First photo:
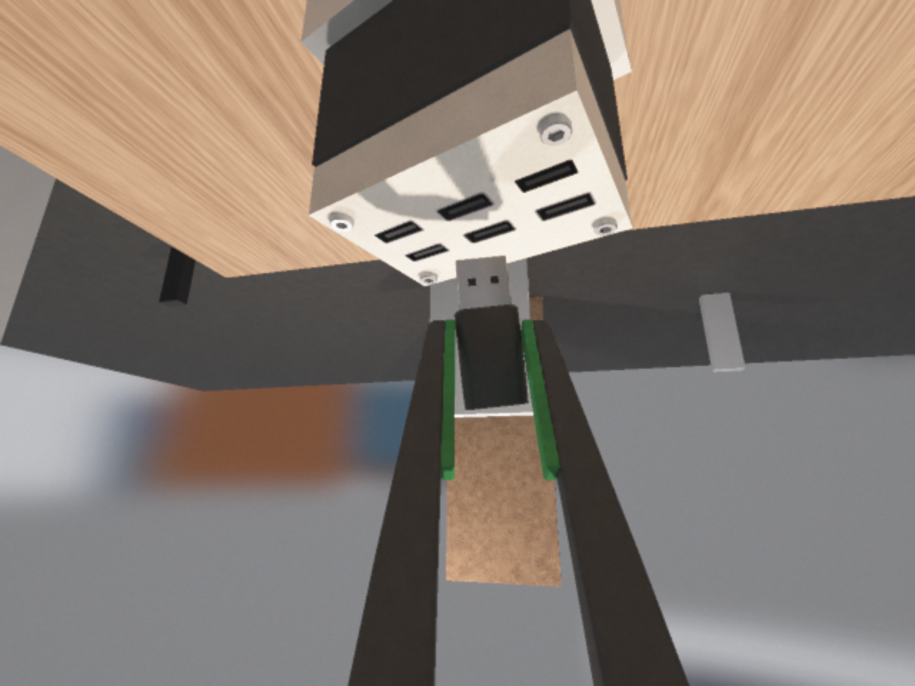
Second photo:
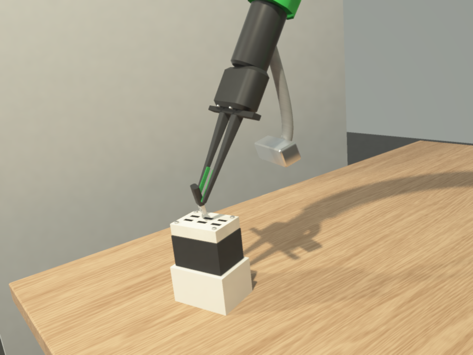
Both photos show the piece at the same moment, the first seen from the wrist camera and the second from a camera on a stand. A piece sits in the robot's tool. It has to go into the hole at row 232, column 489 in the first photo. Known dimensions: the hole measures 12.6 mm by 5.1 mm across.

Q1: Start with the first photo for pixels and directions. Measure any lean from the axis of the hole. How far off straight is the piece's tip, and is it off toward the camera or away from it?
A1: 14°, toward the camera
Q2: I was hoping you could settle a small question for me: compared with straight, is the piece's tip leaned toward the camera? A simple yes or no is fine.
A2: Yes
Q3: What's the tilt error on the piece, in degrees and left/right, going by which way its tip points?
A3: 5° left
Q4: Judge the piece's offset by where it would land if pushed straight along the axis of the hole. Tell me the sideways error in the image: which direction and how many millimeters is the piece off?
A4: Left, 2.4 mm
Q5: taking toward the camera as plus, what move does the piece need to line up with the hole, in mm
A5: -4.4 mm
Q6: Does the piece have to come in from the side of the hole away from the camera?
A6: No
